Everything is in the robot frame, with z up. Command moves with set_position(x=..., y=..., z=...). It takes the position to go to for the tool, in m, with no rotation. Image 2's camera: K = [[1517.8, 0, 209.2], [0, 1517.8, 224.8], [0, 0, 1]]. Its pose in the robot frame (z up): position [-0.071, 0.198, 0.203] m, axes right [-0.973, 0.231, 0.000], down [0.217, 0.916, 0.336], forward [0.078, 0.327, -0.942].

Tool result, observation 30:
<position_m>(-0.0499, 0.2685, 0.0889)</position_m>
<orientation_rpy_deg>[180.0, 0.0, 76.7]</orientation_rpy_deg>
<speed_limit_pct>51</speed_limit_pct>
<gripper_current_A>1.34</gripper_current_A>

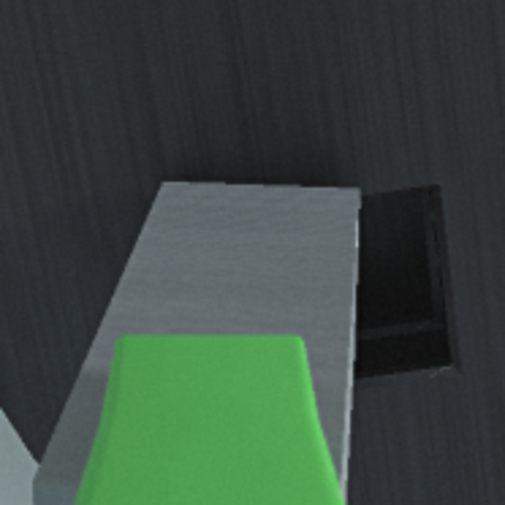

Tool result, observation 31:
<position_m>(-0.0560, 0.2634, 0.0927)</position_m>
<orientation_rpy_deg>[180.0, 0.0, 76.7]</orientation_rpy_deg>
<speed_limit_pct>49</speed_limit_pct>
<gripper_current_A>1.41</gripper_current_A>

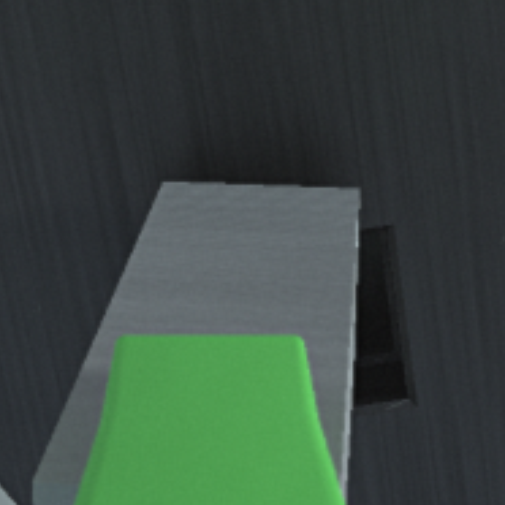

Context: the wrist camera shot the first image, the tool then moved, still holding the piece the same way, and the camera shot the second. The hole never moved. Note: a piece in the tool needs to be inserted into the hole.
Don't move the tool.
set_position(x=-0.0560, y=0.2634, z=0.0927)

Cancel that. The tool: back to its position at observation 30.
set_position(x=-0.0499, y=0.2685, z=0.0889)
